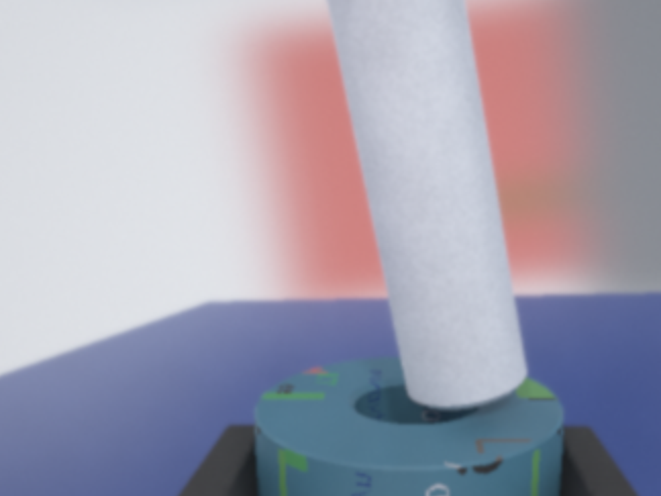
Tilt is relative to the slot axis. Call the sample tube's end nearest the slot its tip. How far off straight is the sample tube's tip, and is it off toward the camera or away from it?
2°, away from the camera
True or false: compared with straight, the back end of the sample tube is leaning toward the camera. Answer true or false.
true
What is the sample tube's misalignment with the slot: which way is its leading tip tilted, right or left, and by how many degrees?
Right, 11 degrees
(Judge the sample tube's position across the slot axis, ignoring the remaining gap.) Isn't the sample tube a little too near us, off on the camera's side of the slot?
Yes
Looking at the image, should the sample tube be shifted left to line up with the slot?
Yes
